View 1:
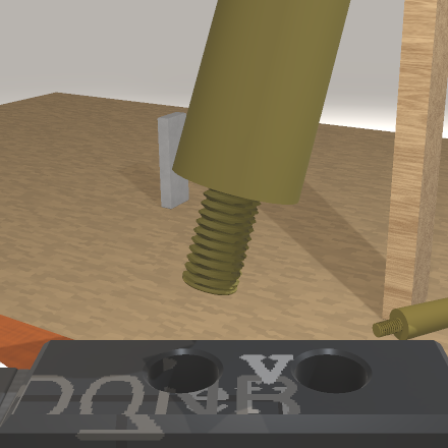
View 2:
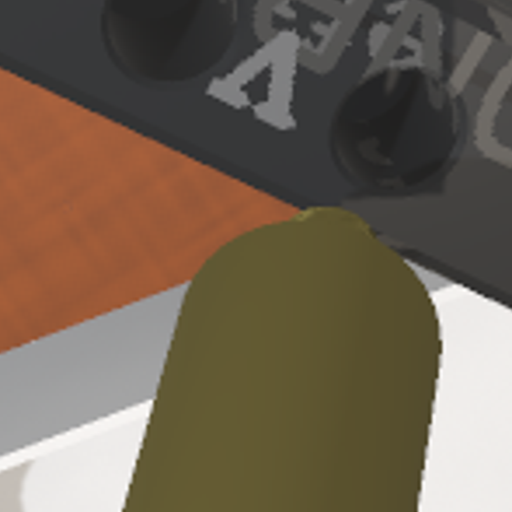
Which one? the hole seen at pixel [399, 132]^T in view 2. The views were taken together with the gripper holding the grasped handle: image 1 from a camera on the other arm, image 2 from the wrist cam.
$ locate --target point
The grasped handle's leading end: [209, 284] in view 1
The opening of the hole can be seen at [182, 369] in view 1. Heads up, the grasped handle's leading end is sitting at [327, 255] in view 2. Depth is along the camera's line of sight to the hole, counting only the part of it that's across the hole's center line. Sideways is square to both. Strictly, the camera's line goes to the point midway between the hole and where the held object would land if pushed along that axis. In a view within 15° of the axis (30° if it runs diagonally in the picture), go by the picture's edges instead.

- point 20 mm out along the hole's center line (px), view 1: [179, 254]
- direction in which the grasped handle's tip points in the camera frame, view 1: [-0.25, 0.95, 0.17]
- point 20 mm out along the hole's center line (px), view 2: [453, 218]
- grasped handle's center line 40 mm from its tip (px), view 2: [279, 472]
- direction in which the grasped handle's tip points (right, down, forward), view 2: [0.17, -0.42, 0.89]
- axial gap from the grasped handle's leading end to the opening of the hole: 10 mm
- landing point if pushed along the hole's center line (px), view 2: [305, 211]
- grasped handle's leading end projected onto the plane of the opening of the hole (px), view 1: [210, 336]
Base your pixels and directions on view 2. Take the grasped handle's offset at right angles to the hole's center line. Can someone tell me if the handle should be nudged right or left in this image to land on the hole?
It should be nudged right.
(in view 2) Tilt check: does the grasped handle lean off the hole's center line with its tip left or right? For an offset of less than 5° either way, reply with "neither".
right
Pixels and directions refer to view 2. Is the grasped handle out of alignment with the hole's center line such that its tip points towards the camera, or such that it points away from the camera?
away
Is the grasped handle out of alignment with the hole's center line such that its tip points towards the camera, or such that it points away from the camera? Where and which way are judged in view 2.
away
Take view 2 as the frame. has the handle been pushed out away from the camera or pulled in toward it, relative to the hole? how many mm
pushed out away from the camera, 2 mm
